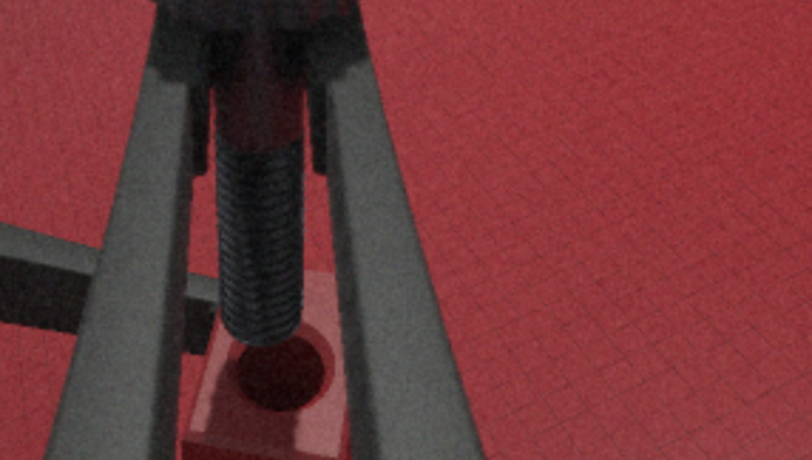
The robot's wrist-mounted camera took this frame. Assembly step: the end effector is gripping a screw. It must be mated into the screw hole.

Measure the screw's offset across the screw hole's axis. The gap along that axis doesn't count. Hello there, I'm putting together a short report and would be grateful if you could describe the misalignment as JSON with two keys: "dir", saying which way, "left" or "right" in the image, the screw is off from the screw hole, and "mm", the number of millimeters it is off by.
{"dir": "left", "mm": 3.5}

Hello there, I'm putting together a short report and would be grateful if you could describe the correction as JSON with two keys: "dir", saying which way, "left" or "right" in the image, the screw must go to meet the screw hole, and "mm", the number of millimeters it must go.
{"dir": "right", "mm": 3.5}
